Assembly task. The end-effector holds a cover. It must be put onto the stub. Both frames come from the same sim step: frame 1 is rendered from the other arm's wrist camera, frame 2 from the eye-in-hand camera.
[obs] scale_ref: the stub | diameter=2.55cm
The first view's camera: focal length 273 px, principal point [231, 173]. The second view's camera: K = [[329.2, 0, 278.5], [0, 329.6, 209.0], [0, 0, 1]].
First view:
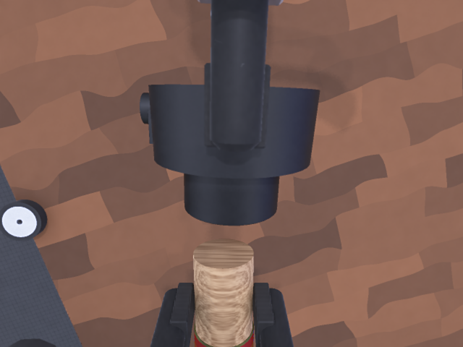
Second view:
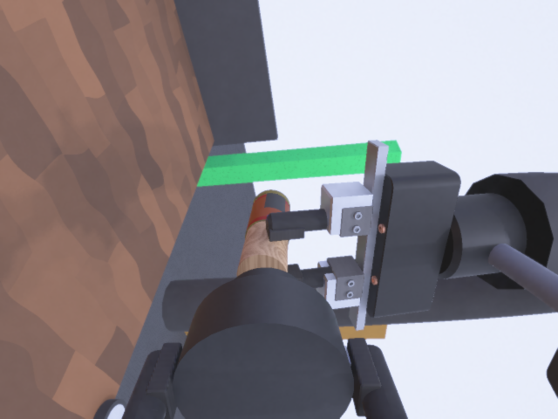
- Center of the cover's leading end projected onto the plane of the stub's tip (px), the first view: [230, 256]
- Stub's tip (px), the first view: [223, 252]
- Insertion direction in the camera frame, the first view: [0.00, 0.98, 0.21]
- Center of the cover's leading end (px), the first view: [230, 205]
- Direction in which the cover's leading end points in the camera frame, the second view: [-0.03, -0.41, 0.91]

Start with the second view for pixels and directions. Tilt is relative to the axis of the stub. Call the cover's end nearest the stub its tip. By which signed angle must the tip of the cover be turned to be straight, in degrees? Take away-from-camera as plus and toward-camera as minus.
-2°

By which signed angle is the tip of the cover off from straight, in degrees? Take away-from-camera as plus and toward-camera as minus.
+2°
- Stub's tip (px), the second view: [261, 276]
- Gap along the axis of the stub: 22 mm
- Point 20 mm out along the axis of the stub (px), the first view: [223, 207]
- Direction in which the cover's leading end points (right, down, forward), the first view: [-0.03, 0.96, 0.27]

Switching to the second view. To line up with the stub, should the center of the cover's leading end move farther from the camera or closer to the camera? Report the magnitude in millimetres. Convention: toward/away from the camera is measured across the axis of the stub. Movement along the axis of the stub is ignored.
3 mm farther
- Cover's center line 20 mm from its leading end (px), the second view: [265, 335]
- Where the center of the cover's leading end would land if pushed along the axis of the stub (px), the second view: [268, 271]

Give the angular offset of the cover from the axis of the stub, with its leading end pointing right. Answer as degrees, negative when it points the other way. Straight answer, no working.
-3

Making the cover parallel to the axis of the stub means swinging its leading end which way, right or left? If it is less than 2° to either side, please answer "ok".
Right
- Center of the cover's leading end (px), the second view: [265, 301]

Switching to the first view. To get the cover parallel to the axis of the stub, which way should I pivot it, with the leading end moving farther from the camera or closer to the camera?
Closer

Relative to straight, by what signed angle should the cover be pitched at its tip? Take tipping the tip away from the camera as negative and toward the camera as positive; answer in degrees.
+4°
